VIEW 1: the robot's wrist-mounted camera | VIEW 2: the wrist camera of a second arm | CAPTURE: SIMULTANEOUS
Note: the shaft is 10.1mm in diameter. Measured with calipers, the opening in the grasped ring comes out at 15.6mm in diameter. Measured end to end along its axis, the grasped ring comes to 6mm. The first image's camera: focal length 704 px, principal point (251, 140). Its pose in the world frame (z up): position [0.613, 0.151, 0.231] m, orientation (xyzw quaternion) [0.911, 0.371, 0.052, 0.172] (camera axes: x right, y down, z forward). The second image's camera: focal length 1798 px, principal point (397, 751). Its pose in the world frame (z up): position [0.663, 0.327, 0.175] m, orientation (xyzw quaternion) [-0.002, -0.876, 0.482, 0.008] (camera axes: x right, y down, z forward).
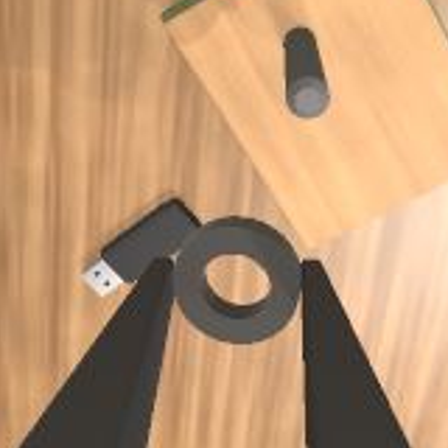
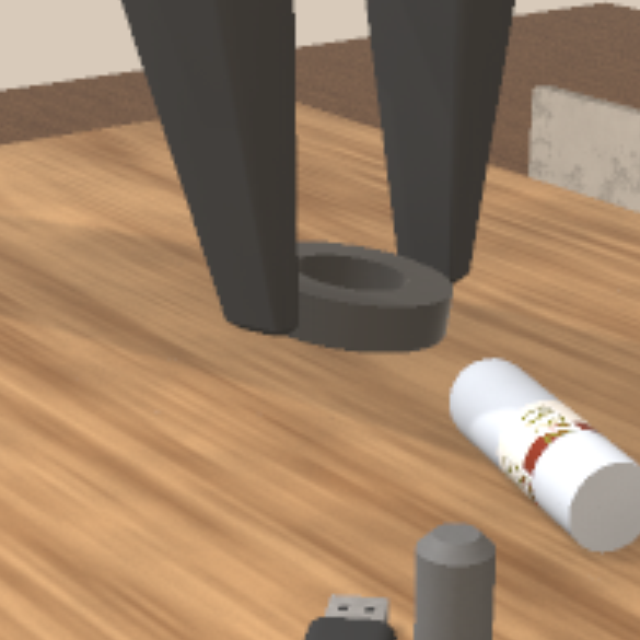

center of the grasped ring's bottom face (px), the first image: (239, 273)
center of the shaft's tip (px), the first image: (308, 100)
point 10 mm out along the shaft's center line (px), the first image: (310, 115)
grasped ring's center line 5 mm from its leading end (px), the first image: (236, 284)
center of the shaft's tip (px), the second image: (456, 533)
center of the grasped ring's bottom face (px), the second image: (344, 318)
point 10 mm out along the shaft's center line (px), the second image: (458, 458)
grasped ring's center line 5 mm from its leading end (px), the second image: (349, 282)
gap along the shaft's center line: 15.0 mm
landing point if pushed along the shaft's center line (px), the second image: (345, 421)
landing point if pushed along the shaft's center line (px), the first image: (242, 241)
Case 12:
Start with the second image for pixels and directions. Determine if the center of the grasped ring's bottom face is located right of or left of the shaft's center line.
left
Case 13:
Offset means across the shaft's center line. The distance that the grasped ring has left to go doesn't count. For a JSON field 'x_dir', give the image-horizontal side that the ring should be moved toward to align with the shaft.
right
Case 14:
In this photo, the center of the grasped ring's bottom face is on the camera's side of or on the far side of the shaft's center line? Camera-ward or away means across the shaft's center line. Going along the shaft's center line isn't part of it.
far side
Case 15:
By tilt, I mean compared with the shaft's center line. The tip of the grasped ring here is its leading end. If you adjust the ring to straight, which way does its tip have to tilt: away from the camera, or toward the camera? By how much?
Away from the camera, 2 degrees
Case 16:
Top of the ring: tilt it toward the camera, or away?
Toward
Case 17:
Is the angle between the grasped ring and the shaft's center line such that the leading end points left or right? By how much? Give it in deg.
left, 8°
